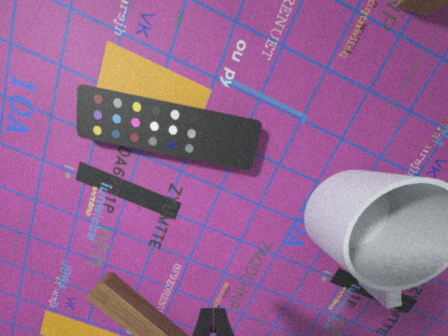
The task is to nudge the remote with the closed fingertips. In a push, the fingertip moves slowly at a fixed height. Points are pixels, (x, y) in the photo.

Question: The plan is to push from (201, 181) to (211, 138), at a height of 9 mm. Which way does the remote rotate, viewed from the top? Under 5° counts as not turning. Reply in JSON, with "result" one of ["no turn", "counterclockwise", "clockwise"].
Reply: {"result": "counterclockwise"}
